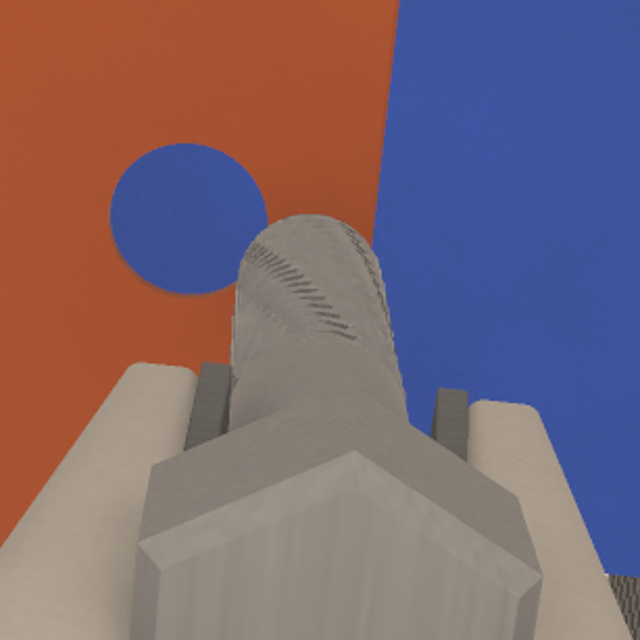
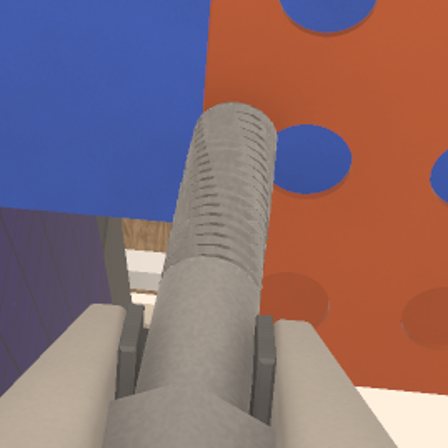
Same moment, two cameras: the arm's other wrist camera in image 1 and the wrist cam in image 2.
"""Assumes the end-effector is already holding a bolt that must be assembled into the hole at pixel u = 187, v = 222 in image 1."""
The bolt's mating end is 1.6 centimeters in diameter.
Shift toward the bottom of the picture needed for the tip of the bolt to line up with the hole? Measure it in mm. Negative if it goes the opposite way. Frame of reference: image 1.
-6.5

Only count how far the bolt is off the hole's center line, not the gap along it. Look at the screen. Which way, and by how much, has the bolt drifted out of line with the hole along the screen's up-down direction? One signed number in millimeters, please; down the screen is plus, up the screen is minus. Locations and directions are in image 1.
+6.5 mm

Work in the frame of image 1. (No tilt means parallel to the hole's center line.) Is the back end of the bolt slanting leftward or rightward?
It slants rightward.

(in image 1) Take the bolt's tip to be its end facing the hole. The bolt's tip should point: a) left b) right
b

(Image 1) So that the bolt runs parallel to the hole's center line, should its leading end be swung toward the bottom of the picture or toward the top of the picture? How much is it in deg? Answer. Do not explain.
down, 0.8 degrees

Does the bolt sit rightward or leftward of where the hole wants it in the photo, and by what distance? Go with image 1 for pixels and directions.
Rightward, 13.1 mm

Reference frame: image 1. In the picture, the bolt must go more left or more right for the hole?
More left
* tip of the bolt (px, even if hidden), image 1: (309, 280)
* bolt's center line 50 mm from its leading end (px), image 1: (317, 442)
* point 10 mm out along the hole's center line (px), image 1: (178, 243)
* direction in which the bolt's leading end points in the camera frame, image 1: [-0.05, -0.33, 0.94]
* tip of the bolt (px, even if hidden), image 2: (235, 136)
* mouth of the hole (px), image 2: (306, 162)
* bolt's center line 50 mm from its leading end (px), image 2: (205, 318)
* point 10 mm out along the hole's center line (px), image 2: (306, 194)
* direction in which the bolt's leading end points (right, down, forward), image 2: [0.14, -0.50, 0.86]
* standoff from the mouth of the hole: 0.5 mm
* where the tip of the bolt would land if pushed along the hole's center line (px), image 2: (235, 134)
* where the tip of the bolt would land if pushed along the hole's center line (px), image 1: (309, 279)
